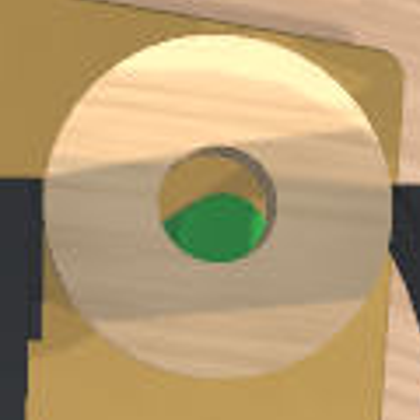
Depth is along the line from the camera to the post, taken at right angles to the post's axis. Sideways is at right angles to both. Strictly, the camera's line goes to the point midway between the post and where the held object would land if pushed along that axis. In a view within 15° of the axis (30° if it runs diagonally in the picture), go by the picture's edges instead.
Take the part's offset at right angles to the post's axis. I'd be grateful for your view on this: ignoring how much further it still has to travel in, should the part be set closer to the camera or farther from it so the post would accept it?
farther
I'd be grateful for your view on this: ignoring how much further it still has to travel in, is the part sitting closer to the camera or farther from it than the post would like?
closer
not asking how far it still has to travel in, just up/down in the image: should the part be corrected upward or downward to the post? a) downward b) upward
a
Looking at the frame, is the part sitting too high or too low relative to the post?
Too high
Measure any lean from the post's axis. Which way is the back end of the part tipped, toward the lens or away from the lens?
Toward the lens
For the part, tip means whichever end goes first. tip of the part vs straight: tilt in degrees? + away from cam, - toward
+11°
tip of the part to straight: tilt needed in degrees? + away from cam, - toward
-11°
